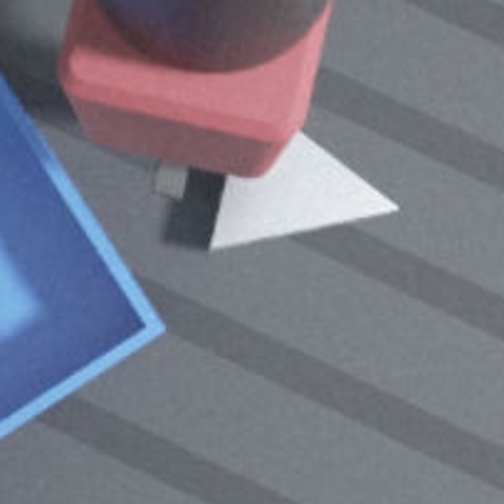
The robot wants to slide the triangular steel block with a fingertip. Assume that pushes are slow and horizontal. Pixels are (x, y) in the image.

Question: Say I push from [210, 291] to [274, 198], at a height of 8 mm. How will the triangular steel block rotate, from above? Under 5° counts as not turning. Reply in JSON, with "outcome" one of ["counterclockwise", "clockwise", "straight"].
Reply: {"outcome": "clockwise"}
